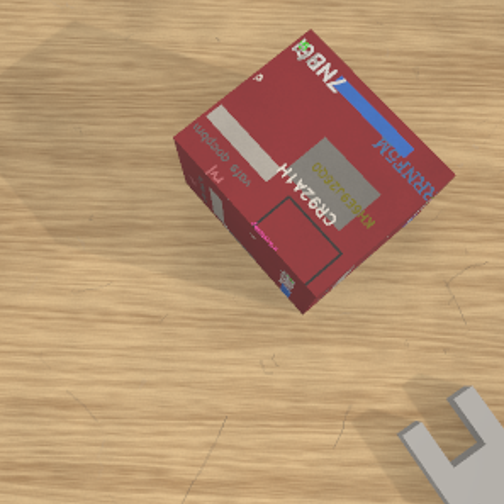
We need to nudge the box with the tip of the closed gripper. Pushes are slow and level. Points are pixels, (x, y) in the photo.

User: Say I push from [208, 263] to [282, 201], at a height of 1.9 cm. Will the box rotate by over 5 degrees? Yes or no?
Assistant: No
